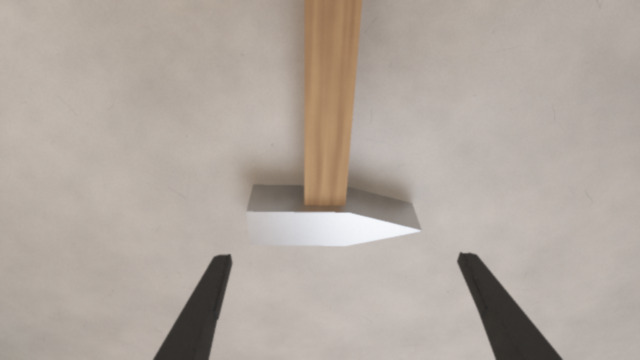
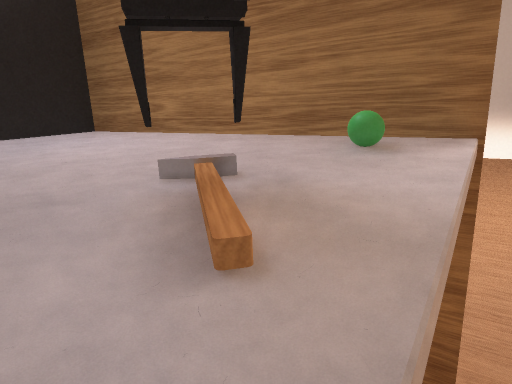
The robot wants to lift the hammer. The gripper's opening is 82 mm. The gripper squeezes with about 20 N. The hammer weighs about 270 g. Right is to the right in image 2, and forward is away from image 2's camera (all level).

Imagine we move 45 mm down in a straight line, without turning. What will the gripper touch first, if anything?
Nothing
